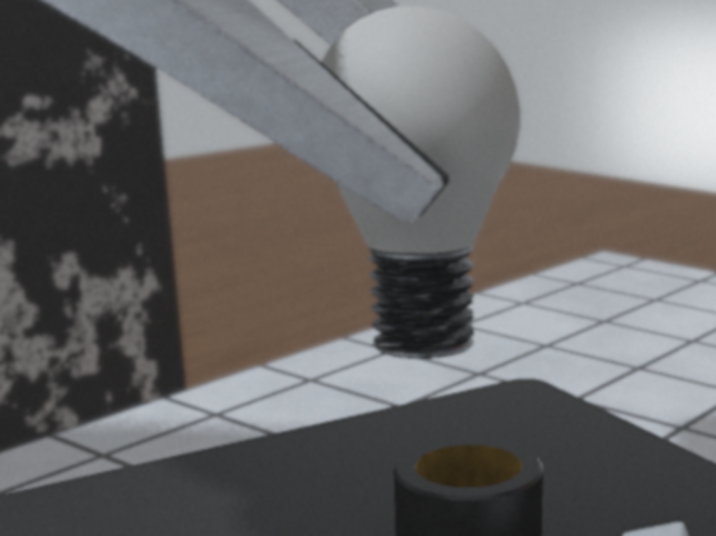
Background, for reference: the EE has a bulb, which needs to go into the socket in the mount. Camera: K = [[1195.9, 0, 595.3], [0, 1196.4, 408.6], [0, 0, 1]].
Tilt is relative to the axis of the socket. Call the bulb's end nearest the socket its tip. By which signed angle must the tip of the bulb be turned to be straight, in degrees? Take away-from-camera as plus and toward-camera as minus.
+3°
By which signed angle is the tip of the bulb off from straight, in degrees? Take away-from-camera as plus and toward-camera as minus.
-3°
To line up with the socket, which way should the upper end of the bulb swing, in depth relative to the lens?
Toward the lens
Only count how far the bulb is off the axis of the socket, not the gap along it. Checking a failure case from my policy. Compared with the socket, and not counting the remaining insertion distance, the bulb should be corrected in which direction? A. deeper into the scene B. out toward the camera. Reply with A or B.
A
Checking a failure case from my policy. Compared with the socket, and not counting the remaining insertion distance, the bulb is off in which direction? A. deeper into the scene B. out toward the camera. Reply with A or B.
B
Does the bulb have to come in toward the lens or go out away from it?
out
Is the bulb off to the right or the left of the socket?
It's off to the left.
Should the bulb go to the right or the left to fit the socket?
It should go to the right.
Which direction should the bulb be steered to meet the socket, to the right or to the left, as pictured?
It should be steered to the right.
